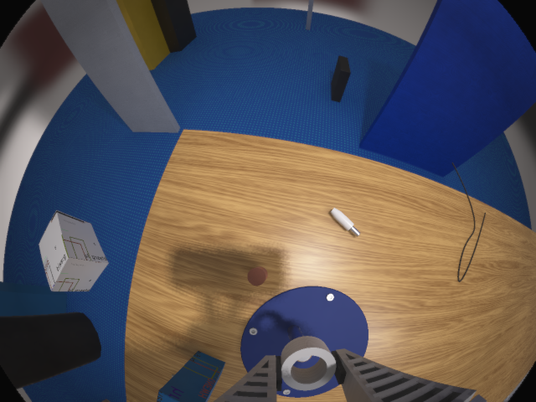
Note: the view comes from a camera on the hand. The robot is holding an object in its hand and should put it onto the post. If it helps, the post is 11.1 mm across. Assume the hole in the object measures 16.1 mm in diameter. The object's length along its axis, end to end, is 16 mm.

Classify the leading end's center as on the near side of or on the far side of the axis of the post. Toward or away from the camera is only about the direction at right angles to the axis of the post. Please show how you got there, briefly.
Leading end at (304,356), post at (303,355)
Gap along the axis ≈ 18.1 mm
Pushed straight on, it lands at (299,343)
Its miss has a component of 12.3 px to the near side
Scale that way ≈ 1.37 px/mm
Offset = 12.3 / 1.37 = 9.0 mm
Final answer: Near side
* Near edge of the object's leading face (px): (297,337)
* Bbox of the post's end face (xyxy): [296, 349, 310, 361]
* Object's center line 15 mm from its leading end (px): (308,369)
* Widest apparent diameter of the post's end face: 15 px
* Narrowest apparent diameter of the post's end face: 12 px
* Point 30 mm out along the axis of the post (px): (313,380)
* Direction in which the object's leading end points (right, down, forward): [0.06, 0.30, 0.95]
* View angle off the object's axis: 28 degrees
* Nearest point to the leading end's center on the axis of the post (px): (309,369)
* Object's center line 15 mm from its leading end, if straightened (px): (310,369)
